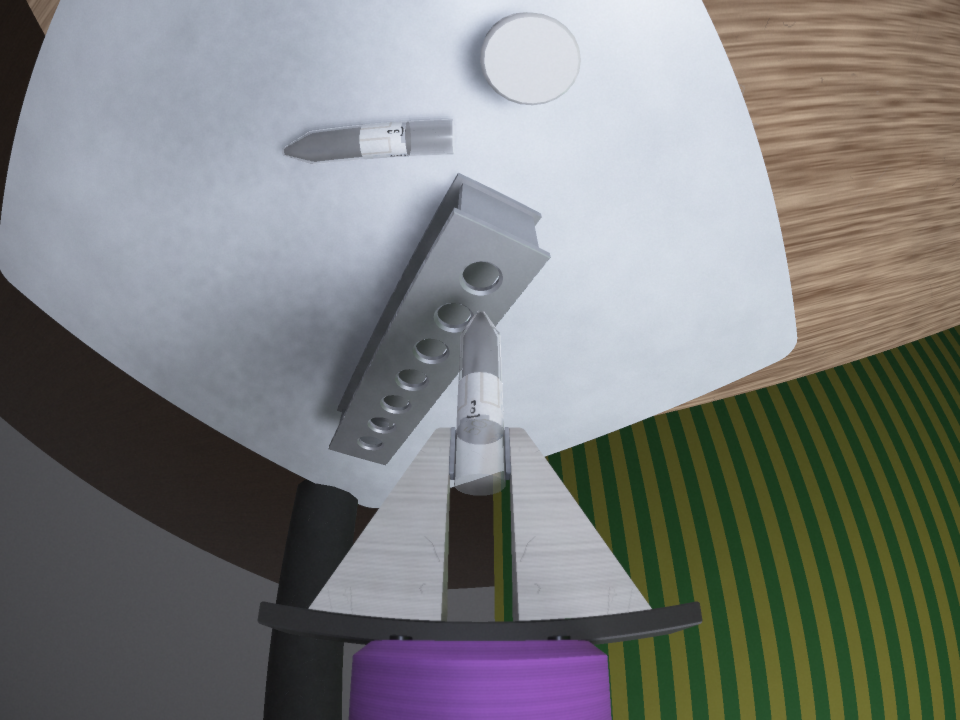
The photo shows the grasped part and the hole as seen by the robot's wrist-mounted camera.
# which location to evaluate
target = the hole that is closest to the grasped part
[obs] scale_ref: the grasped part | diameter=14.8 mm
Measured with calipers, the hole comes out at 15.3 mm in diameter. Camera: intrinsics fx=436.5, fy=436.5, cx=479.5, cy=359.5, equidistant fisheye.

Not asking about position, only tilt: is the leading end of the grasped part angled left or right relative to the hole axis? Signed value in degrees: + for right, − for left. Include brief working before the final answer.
Leading end at [480, 313]
50 mm back along its center line: [480, 420]
If it were straight, that would be at [480, 421]
The difference has a component of 0.4 px left
At about 3.17 px/mm, that's 0.4 / 3.17 = 0.1 mm
Its rear end leans asin(0.1 / 50) = 0° that way
Answer: 0
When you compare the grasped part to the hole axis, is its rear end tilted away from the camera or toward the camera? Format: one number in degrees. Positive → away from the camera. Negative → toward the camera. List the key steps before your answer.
If it were straight, the grasped part would be seen about 42° from end-on
It's seen about 42° from end-on
Its rear end leans 42 - 42 = 0°
Answer: 0
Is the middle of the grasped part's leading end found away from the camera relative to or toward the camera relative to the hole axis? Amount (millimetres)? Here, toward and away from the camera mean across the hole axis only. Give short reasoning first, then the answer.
Leading end at [480, 313], hole at [480, 278]
Gap along the axis ≈ 15.3 mm
Pushed straight in, it lands at [480, 289]
Its miss has a component of 10.6 px away from the camera
Scale that way ≈ 1.89 px/mm
Offset = 10.6 / 1.89 = 5.6 mm
Answer: away, 5.6 mm
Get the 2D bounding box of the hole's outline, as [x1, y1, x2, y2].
[462, 263, 499, 292]
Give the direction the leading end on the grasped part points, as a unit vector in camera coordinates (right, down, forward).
[0.00, -0.74, 0.67]
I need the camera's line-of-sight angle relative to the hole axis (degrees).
38°
